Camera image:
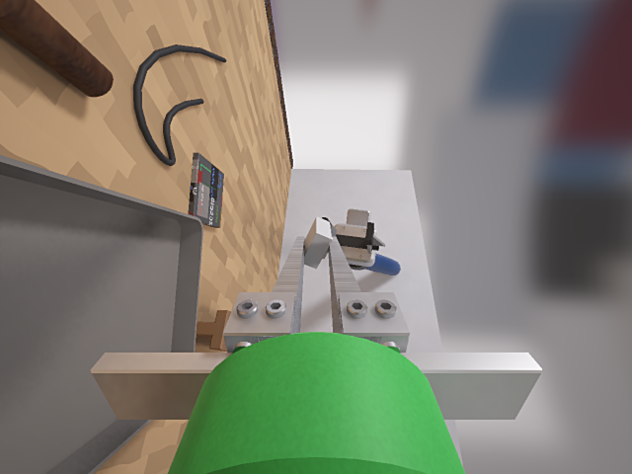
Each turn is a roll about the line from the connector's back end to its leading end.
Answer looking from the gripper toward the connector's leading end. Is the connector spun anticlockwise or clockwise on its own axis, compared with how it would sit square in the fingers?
Clockwise

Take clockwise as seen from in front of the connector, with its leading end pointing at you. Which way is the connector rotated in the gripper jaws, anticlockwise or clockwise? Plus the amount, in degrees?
25° anticlockwise

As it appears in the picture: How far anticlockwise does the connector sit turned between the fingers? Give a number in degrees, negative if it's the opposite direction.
-25
